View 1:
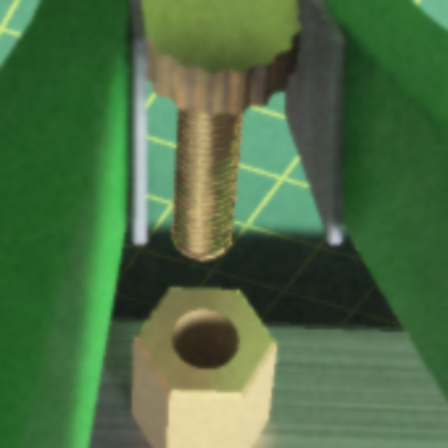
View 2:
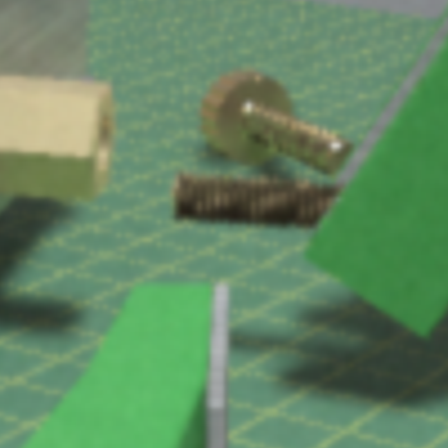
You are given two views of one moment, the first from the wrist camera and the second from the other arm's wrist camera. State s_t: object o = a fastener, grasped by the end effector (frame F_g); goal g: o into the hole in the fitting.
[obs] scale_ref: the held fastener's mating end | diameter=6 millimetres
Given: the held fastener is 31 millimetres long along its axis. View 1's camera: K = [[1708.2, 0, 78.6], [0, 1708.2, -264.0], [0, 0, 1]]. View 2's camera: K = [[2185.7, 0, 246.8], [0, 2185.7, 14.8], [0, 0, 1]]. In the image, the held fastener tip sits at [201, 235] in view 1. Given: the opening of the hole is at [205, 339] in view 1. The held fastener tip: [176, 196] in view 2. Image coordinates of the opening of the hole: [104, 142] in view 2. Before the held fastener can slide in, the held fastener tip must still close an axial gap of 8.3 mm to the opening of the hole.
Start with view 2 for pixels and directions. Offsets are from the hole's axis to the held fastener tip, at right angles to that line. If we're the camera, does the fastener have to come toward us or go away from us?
toward us

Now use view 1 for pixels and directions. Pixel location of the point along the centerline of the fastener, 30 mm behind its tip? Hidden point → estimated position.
[217, 19]

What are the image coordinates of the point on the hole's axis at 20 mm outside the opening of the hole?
[214, 207]

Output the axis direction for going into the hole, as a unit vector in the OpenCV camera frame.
[0.00, 0.80, 0.60]

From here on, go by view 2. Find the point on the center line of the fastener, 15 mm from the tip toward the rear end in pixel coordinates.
[309, 205]

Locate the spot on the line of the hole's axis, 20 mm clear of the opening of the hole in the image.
[281, 156]

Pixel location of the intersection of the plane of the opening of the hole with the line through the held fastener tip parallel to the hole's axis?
[103, 190]

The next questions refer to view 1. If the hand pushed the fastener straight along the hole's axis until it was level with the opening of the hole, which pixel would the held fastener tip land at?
[198, 287]

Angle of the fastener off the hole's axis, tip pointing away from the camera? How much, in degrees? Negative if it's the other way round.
1
